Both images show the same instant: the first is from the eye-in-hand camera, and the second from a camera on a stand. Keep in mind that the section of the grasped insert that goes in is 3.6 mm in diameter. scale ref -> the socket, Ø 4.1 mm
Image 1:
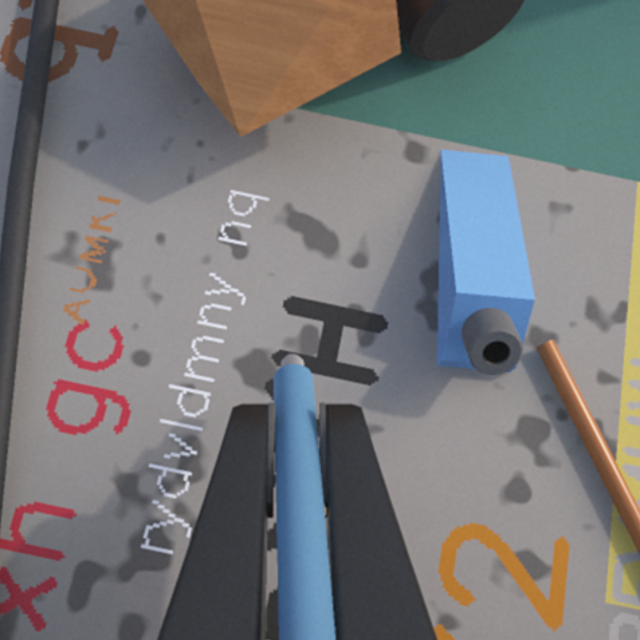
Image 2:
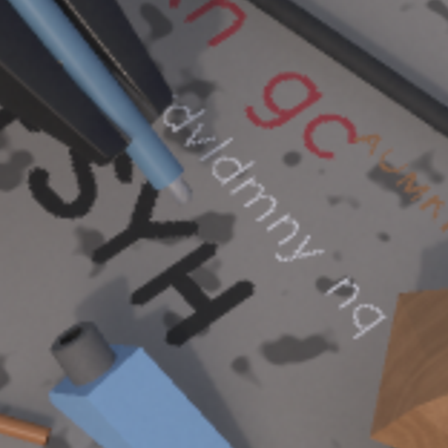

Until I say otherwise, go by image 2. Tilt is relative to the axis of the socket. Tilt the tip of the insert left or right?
Left
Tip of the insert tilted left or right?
Right
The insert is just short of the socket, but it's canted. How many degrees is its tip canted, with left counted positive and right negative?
-4°
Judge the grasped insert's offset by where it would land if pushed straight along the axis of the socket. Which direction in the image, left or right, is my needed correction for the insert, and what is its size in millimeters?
Left, 28.9 mm
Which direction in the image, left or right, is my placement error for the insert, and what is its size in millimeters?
Right, 28.9 mm
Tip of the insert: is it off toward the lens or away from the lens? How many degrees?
Toward the lens, 3°
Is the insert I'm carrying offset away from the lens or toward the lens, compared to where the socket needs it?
It's offset away from the lens.
